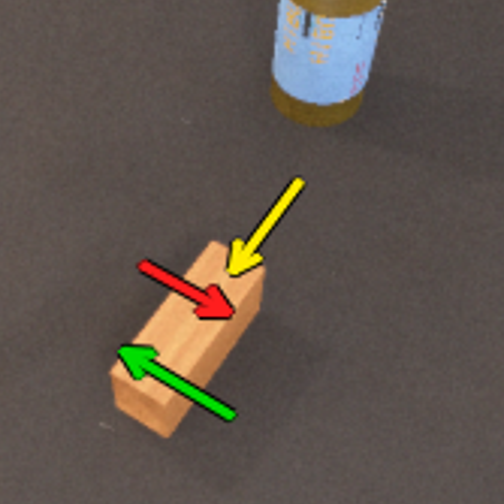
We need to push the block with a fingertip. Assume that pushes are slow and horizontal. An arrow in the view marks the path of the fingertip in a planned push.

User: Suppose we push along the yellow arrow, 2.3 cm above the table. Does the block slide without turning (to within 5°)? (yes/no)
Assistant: yes
